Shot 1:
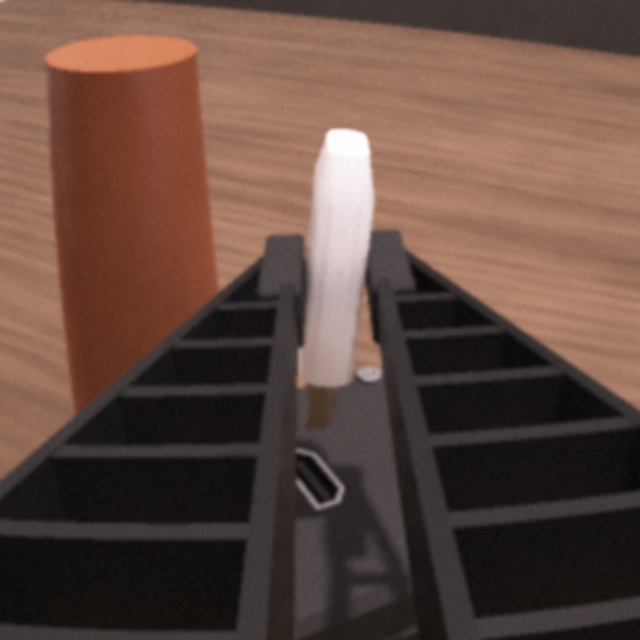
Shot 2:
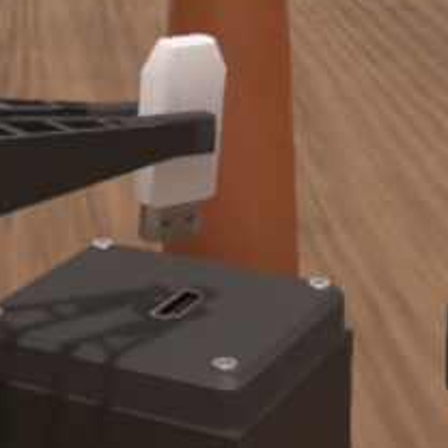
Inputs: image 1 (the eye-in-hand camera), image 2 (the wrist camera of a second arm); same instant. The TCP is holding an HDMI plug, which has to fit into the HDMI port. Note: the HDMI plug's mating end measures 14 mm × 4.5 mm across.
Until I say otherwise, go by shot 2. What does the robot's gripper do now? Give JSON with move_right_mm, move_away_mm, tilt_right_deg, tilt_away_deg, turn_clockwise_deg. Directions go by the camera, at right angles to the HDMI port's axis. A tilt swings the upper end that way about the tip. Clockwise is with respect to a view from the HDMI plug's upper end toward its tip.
{"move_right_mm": 1.6, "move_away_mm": 2.8, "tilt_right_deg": -5, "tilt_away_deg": 3, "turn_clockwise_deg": -27}
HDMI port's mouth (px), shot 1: (312, 476)
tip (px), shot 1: (319, 405)
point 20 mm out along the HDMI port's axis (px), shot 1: (310, 382)
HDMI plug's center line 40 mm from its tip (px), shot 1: (345, 166)
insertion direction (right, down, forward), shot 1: [-0.03, 0.93, 0.36]
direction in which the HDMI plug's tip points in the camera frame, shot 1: [-0.12, 0.95, 0.30]
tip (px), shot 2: (170, 235)
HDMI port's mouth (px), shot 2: (179, 304)
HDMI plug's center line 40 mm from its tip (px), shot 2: (185, 57)
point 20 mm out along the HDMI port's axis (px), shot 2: (178, 219)
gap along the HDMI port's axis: 17 mm
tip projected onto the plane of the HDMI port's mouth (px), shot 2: (172, 309)
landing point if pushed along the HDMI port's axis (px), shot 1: (321, 487)
